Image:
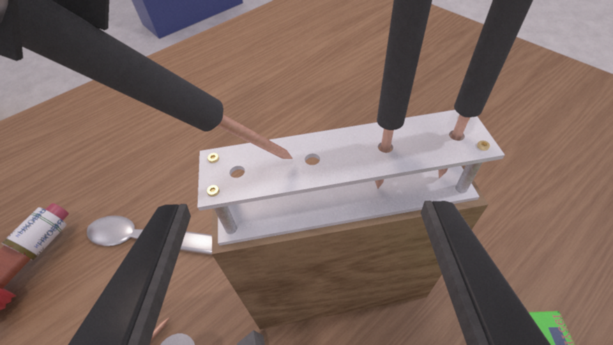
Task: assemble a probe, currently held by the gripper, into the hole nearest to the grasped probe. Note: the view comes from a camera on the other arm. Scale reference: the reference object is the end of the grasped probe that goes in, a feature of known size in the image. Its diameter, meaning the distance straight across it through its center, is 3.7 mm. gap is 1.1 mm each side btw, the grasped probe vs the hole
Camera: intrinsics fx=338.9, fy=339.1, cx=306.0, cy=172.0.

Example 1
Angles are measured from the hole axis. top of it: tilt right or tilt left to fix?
right
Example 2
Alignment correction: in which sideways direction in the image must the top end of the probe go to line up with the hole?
Right
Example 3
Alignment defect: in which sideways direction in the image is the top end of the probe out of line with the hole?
Left
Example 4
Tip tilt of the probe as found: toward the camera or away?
As found, the tip is tilted 18° away from the camera.
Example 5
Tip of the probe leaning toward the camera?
No
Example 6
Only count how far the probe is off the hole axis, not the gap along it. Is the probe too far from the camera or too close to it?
Too close to the camera, by 0.8 mm.
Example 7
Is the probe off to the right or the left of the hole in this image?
The left
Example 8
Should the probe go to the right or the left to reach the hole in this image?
The right
